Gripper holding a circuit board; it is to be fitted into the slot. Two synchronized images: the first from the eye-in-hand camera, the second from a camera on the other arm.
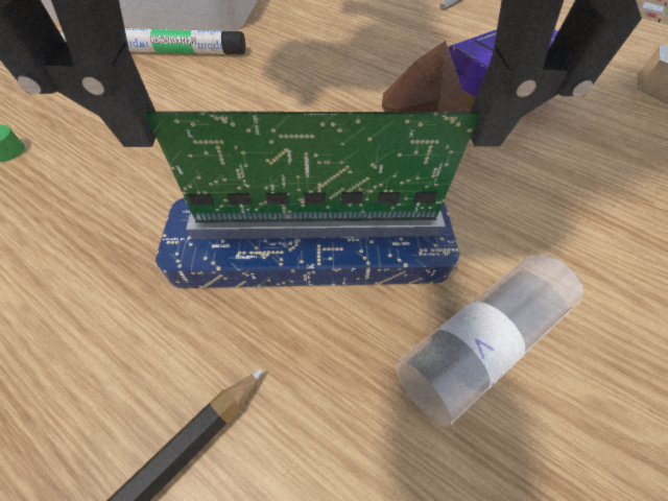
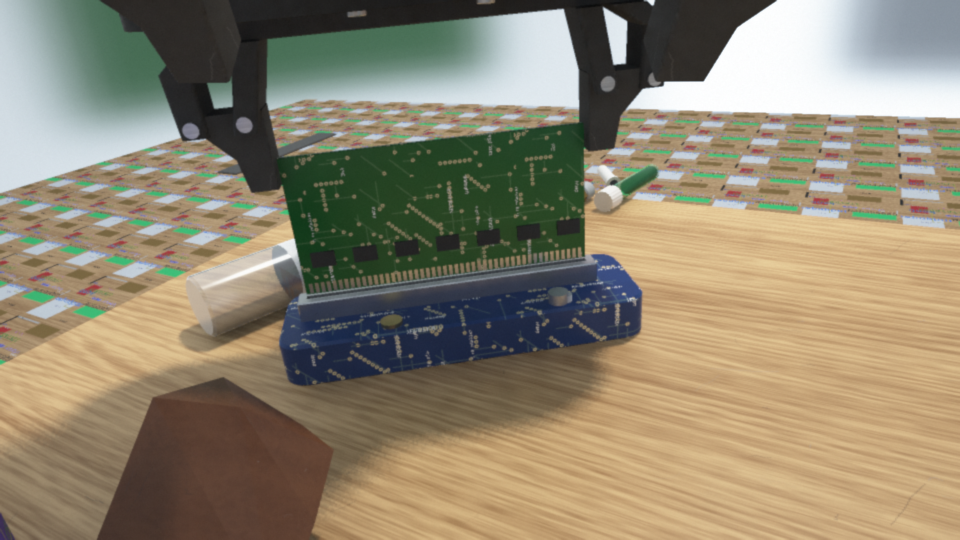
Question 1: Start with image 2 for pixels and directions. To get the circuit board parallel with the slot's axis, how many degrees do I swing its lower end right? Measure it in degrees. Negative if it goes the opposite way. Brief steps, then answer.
Lower end at (448, 274)
30 mm back along its center line: (439, 193)
If it were straight, that would be at (439, 193)
The difference has a component of 0.1 px right
At about 3.03 px/mm, that's 0.1 / 3.03 = 0.0 mm
Its back end leans asin(0.0 / 30) = 0° that way
=> 0
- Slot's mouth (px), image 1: (317, 219)
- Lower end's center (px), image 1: (317, 217)
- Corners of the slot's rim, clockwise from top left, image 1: (200, 218), (431, 215), (432, 220), (199, 222)
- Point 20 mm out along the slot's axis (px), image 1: (317, 184)
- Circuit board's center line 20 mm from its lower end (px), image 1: (317, 181)
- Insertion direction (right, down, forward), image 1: [-0.03, 0.56, 0.82]
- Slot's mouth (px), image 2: (448, 278)
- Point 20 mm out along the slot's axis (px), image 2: (442, 225)
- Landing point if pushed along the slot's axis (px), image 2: (448, 278)
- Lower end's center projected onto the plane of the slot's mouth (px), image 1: (317, 219)
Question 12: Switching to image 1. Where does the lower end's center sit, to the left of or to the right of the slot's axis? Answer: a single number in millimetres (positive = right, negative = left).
0.0
